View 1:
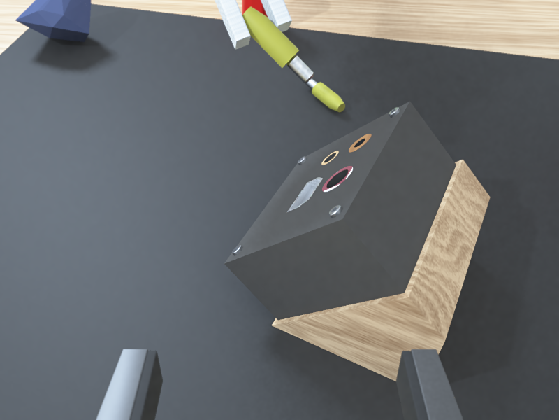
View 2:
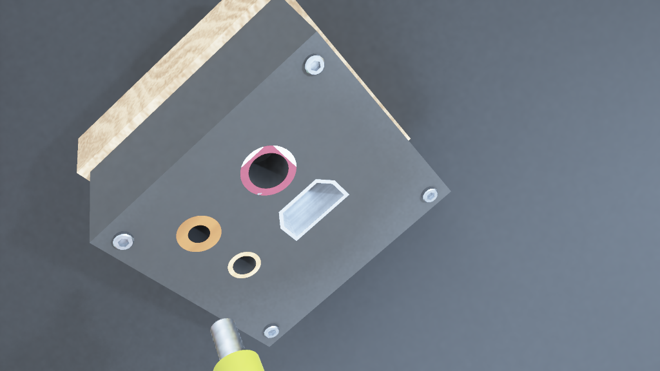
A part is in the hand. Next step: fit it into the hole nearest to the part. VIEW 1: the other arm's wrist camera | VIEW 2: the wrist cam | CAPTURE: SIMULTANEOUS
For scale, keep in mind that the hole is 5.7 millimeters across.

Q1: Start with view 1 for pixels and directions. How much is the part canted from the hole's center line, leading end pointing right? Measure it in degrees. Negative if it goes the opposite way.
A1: 6
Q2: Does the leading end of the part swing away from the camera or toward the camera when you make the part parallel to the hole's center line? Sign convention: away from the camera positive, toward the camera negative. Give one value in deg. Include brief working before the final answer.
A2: If it were straight, the part would be seen about 82° from end-on
It's seen about 87° from end-on
Its rear end leans 87 - 82 = 5° away from the camera, so its leading end points toward the camera
Answer: 5
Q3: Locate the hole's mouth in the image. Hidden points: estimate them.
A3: (359, 142)
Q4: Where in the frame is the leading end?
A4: (310, 79)
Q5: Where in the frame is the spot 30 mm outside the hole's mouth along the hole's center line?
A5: (315, 85)
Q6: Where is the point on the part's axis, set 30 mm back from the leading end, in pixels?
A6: (255, 23)
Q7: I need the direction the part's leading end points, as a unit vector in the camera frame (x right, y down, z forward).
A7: [0.71, 0.68, 0.17]
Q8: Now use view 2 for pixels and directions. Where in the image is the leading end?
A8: (221, 324)
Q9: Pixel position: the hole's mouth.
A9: (199, 234)
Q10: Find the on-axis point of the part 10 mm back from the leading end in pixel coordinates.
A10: (235, 361)
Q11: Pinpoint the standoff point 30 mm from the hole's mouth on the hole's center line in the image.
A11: (219, 313)
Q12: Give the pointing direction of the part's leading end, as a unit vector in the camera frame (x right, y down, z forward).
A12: [-0.41, -0.59, 0.70]
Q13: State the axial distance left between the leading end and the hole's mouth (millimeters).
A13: 33.3 mm
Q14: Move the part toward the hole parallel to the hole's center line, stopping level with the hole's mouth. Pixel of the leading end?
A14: (199, 234)
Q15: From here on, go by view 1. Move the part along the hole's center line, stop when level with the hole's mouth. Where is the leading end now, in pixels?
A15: (359, 142)
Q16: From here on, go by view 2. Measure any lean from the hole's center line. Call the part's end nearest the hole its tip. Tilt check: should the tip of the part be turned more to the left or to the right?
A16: right
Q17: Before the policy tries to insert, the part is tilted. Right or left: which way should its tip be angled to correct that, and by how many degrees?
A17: Right, 4 degrees
